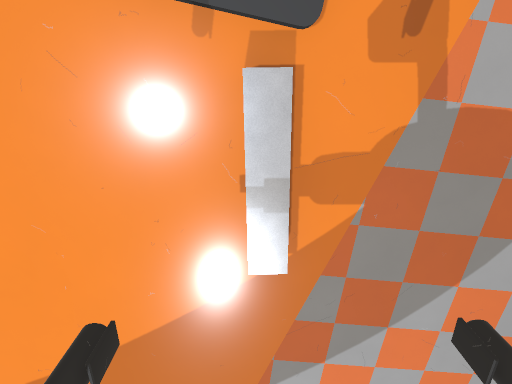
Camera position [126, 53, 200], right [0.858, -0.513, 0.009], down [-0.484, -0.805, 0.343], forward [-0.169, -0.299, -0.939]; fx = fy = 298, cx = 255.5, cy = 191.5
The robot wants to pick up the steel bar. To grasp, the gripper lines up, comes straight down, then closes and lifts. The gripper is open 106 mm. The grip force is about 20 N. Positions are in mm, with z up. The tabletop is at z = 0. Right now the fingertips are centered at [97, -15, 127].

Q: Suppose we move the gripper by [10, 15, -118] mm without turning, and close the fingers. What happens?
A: It's held firmly, and lifts cleanly.

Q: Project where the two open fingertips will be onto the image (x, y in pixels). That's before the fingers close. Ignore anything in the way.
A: [191, 172] and [349, 171]

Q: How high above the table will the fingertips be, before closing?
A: 9 mm

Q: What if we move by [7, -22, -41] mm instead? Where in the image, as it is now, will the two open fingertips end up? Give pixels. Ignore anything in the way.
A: [198, 289] and [427, 287]
